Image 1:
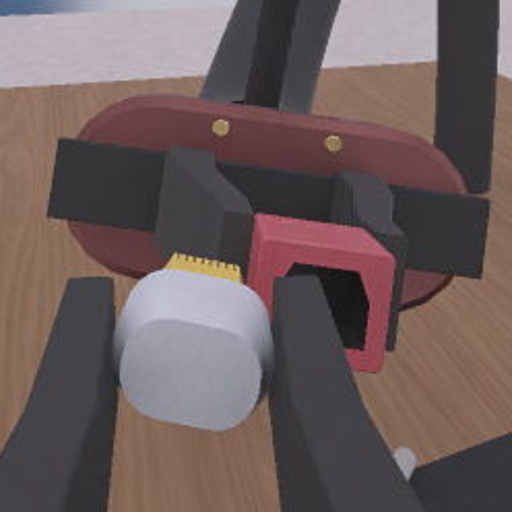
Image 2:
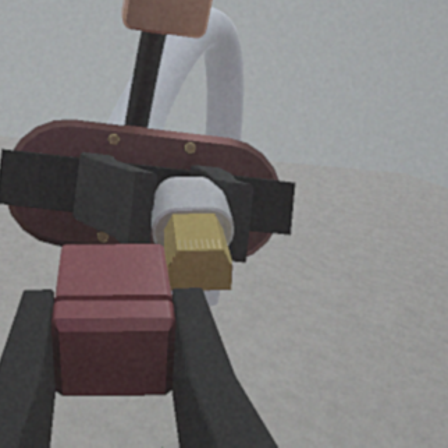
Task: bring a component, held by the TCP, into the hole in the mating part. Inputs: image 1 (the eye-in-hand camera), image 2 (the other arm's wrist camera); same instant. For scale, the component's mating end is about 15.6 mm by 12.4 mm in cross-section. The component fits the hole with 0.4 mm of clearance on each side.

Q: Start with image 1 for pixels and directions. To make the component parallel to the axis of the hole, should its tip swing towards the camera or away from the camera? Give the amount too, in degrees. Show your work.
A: Tip at (200, 295)
30 mm back along its center line: (191, 361)
If it were straight, that would be at (200, 362)
The difference has a component of 3.3 px towards the camera
At about 7.92 px/mm, that's 3.3 / 7.92 = 0.4 mm
Its back end leans asin(0.4 / 30) = 1° that way, so its tip points away from the camera
So: 1° towards
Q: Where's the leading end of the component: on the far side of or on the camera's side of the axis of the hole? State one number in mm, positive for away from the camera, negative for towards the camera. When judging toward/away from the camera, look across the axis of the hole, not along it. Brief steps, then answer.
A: Image 1: tip at (200, 295), hole at (321, 305)
Image 2: tip at (200, 271), hole at (112, 279)
Let g be the gap along the axis, d the offset away from image 1's camera, and s the offset to the right in image 1
s ≈ -19.4 mm
In image 1 it looks -10.4 mm out along the axis: 0.32 g + 0.93 d + 0.2 s = -10.4
In image 2 it looks 1.6 mm out along the axis: 0.65 g - 0.69 d + 0.31 s = 1.6
Solving: g = 3.1 mm, d = -8.1 mm
So: -8.1
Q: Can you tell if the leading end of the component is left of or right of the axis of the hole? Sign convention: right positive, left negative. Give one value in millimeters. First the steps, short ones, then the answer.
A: Tip at (200, 295), hole at (321, 305)
Gap along the axis ≈ 3.2 mm
Pushed straight in, it lands at (199, 290)
Its miss has a component of 113.2 px left
Scale that way ≈ 5.82 px/mm
Offset = 113.2 / 5.82 = 19.5 mm
So: -19.5
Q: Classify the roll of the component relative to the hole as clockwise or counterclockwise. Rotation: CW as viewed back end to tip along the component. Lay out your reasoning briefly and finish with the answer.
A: Across its tip, its midline runs from (154, 286) to (245, 305)
Matched to the hole, that would run from (154, 288) to (246, 303)
So it's rolled about 3° clockwise
So: Clockwise
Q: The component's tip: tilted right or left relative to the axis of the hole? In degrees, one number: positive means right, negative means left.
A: 2
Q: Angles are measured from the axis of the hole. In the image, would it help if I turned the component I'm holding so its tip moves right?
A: No
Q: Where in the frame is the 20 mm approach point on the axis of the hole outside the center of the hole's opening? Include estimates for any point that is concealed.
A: (343, 346)
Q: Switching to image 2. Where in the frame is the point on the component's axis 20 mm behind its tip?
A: (191, 222)
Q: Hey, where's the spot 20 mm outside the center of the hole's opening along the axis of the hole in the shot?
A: (112, 228)
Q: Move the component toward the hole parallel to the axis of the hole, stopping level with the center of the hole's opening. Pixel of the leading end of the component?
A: (202, 280)
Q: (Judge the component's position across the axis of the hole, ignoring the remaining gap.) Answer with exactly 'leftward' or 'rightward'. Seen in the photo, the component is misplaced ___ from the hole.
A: rightward
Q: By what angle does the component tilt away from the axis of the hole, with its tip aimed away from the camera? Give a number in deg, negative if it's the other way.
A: 0
